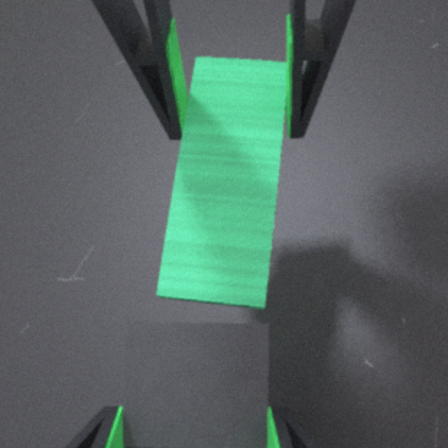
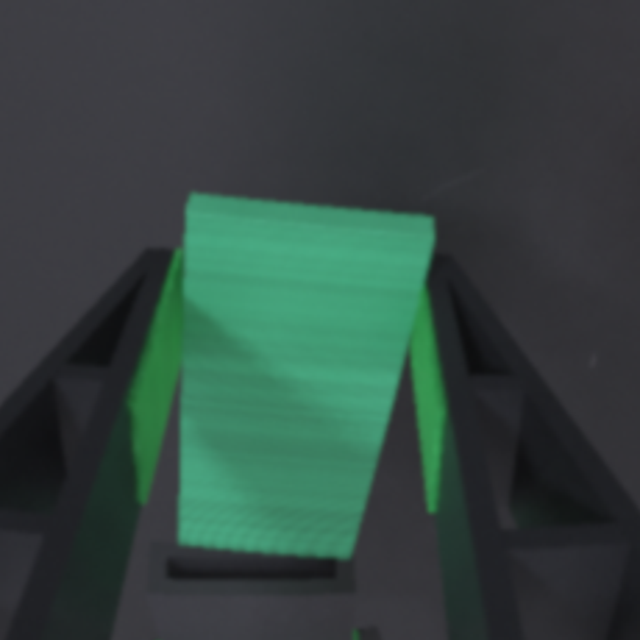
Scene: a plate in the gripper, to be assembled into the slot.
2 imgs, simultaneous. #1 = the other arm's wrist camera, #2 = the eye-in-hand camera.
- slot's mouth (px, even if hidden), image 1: (198, 325)
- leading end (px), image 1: (210, 302)
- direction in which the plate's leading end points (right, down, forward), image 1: [-0.13, 0.98, -0.16]
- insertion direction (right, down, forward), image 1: [-0.02, 0.98, -0.17]
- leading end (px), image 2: (265, 543)
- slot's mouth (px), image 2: (250, 568)
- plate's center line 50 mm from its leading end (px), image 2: (293, 346)
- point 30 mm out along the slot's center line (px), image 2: (240, 470)
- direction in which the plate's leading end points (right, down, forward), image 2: [-0.12, 0.83, 0.54]
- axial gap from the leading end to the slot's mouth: 6.0 mm
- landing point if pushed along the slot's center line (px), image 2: (267, 560)
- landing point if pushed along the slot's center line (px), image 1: (209, 326)
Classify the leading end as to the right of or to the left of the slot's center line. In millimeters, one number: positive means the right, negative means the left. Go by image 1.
2.8
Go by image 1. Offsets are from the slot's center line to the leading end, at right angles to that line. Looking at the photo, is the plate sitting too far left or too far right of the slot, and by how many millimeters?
Too far right, 2.8 mm
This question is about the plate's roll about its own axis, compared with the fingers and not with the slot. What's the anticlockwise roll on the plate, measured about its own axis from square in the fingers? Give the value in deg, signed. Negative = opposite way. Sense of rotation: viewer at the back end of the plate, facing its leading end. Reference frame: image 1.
0
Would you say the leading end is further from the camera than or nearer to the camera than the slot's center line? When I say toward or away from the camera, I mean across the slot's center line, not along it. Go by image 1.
further
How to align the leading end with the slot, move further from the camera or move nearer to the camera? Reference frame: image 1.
nearer
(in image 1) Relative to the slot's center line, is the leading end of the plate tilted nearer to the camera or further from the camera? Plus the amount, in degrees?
further, 1°
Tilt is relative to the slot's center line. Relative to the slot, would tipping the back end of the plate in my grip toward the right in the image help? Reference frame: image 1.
No
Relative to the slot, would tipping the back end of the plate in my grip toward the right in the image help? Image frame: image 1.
No
